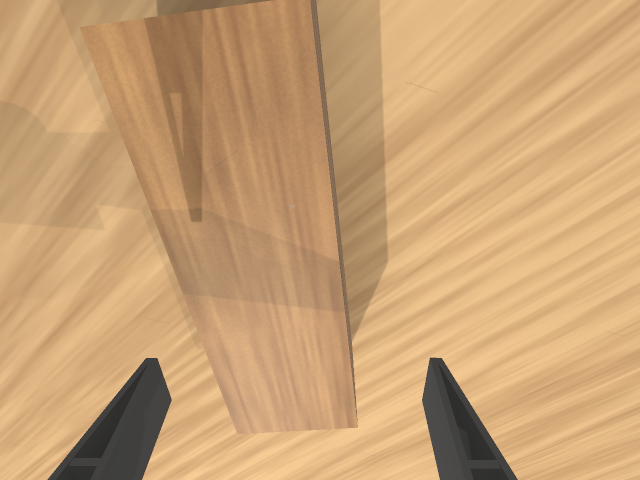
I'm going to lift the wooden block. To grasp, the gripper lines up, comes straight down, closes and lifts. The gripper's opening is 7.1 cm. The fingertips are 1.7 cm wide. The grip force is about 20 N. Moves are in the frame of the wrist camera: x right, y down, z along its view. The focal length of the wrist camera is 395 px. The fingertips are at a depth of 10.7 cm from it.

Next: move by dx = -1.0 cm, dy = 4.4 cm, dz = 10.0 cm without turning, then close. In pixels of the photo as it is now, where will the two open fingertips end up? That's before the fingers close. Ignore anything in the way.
(221, 395) and (356, 395)

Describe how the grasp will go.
The fingers miss it, and close on air.

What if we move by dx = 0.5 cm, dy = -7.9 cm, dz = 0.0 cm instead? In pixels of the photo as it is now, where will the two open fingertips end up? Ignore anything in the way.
(182, 90) and (443, 85)

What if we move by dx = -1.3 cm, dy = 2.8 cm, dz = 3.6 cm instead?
(167, 421) and (362, 421)

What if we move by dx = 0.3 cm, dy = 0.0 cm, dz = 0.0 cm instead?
(175, 379) and (436, 379)

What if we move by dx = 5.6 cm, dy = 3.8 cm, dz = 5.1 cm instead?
(352, 429) and (530, 430)

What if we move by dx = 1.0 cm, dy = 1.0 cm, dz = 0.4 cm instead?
(205, 409) and (458, 410)

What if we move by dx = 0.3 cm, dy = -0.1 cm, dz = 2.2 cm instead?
(200, 351) and (417, 351)

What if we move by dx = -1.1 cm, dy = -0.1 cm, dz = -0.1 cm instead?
(122, 378) and (384, 378)
